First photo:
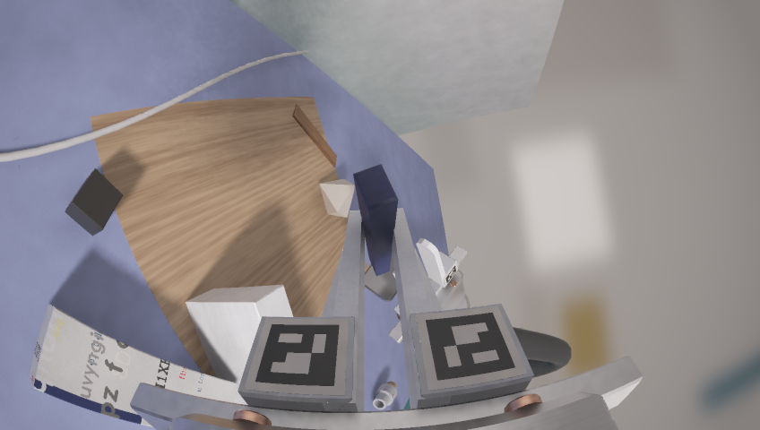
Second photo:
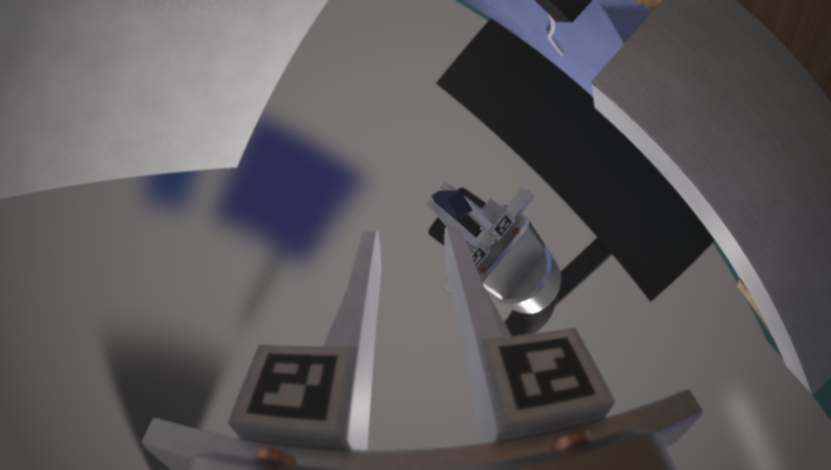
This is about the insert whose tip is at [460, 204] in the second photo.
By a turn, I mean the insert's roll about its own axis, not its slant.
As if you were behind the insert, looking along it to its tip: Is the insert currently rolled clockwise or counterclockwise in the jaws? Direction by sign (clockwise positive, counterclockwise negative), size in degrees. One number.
-19
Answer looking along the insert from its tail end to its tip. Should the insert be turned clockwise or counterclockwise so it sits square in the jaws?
clockwise
